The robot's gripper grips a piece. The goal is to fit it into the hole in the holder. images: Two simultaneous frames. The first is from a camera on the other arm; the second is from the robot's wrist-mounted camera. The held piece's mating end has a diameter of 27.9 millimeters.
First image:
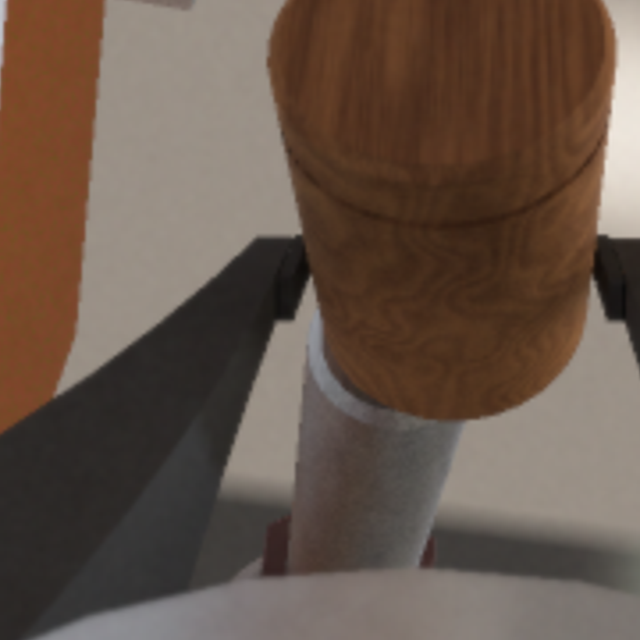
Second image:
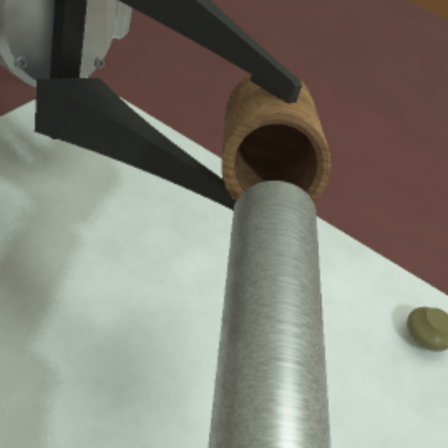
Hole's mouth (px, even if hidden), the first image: x=453, y=296
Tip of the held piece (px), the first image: x=398, y=338
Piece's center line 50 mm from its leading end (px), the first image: x=370, y=470
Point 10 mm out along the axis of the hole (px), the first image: x=455, y=331
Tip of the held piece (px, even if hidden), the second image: x=274, y=213
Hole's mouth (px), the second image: x=276, y=168
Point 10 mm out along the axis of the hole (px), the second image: x=277, y=180
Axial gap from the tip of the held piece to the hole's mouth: 15.5 mm
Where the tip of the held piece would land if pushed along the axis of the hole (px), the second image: x=273, y=193
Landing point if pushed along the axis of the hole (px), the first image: x=391, y=285

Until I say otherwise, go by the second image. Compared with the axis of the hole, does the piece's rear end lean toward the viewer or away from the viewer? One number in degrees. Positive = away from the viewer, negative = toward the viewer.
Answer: 8.4

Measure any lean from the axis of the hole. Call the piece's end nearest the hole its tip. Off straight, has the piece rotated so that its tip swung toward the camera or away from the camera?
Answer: Toward the camera

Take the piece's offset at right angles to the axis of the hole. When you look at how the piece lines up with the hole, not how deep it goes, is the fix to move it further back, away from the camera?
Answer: No

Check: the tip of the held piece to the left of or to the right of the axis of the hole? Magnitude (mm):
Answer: Left, 2.0 mm

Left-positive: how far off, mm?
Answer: 2.0 mm

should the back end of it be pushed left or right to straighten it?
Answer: right
